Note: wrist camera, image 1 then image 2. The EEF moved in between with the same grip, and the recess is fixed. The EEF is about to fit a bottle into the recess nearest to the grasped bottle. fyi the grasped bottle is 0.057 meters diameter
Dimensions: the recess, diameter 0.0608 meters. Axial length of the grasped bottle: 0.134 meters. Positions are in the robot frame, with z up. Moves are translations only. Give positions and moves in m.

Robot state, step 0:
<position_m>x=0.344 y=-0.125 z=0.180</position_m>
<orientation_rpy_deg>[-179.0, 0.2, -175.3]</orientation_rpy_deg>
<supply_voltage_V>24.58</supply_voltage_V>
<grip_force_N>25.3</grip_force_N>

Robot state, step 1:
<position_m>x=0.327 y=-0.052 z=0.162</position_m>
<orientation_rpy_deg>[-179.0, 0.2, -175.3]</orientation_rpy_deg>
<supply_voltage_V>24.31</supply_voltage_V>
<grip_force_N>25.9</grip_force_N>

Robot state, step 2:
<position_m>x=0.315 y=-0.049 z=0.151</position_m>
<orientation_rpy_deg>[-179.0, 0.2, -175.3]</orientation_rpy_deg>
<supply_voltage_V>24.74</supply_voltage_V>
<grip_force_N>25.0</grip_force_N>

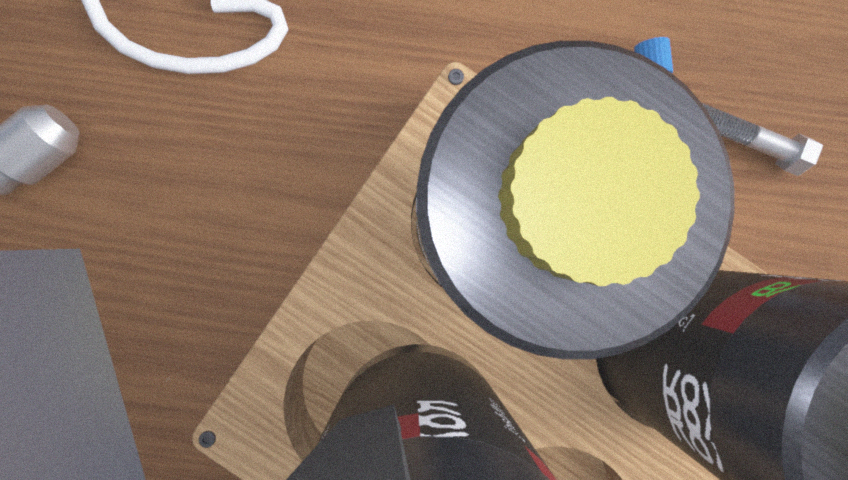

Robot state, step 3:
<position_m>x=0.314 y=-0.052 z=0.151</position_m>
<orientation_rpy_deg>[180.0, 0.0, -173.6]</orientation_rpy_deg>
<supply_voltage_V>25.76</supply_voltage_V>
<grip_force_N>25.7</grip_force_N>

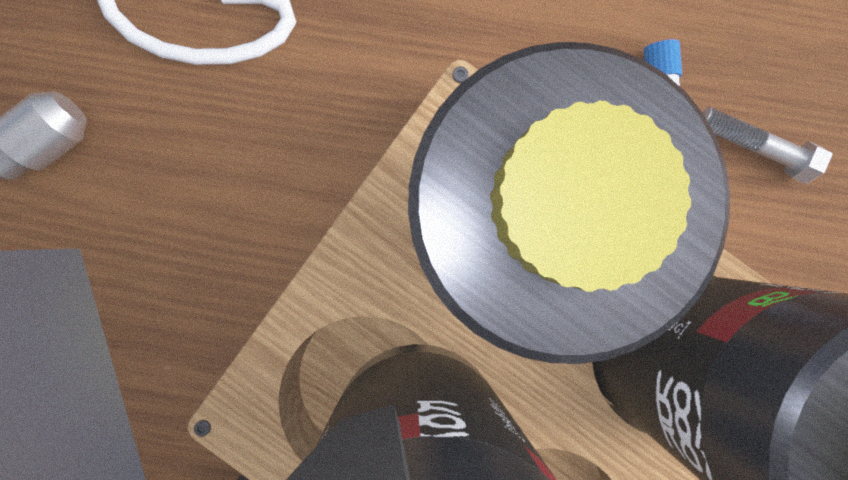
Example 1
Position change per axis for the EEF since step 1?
x=-0.013 y=0.000 z=-0.011

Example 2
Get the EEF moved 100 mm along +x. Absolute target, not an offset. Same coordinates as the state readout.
x=0.414 y=-0.052 z=0.151
